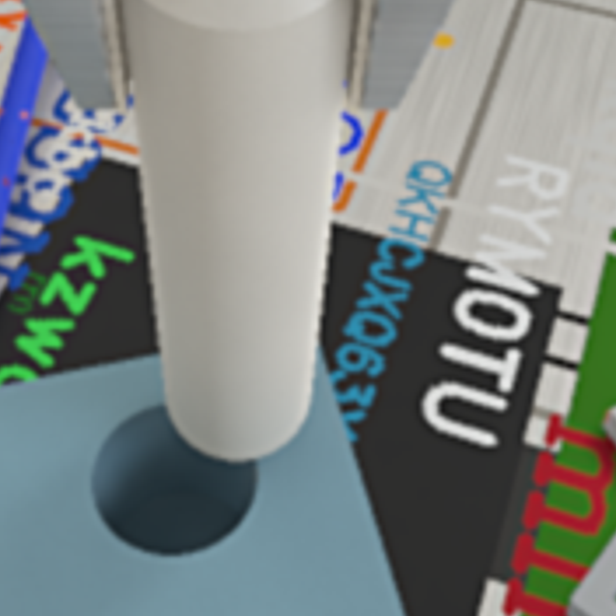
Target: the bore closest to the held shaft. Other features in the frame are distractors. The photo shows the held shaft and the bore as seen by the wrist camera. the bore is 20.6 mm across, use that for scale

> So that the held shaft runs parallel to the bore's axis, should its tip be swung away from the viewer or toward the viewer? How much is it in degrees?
toward, 11°
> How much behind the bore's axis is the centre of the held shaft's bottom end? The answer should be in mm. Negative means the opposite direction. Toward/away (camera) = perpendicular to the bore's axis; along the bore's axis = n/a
8.4
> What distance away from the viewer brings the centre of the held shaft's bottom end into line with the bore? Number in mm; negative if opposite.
-8.4
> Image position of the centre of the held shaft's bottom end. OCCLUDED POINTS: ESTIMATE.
(237, 394)
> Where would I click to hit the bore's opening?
(174, 476)
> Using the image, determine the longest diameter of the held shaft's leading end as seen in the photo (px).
112 px
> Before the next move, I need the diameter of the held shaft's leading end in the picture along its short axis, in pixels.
107 px
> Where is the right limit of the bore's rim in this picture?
(258, 469)
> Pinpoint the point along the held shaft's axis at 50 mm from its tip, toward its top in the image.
(237, 192)
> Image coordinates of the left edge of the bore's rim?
(91, 482)
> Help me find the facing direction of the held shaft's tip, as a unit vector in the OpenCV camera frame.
[0.00, 0.60, 0.80]
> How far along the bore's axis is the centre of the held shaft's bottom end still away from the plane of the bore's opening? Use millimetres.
3.8 mm
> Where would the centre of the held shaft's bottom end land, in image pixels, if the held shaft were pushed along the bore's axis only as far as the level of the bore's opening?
(238, 410)
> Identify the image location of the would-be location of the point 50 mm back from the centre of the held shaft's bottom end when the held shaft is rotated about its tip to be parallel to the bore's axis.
(228, 118)
